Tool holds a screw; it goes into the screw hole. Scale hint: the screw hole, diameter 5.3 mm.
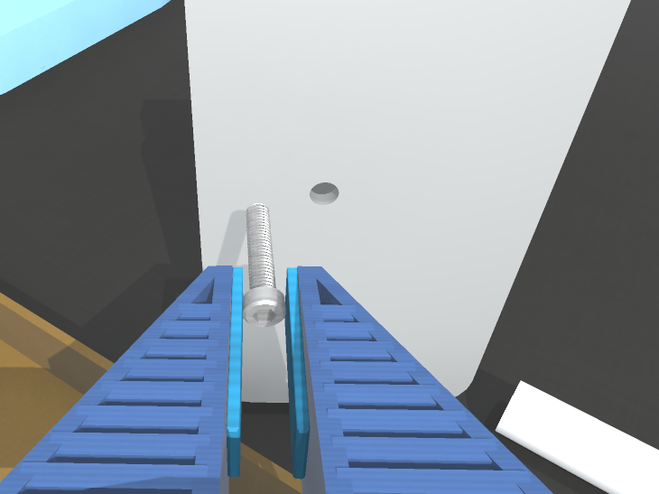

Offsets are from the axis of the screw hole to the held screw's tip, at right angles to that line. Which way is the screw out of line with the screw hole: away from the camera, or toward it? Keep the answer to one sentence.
It is out of line toward the camera.
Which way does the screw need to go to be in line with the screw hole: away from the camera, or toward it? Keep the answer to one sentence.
It needs to go away from the camera.
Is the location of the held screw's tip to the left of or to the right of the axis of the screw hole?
left
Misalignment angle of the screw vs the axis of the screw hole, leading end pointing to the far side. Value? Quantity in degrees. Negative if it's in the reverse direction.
-3.4
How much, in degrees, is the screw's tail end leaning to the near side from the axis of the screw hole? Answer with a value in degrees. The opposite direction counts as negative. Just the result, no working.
-3.4
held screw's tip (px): (257, 210)
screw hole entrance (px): (324, 193)
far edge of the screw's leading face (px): (258, 219)
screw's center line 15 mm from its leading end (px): (262, 280)
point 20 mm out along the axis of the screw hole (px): (333, 272)
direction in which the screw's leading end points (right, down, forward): [-0.02, -0.73, 0.69]
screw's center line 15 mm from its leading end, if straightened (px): (258, 276)
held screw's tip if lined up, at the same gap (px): (329, 234)
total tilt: 4.0 degrees
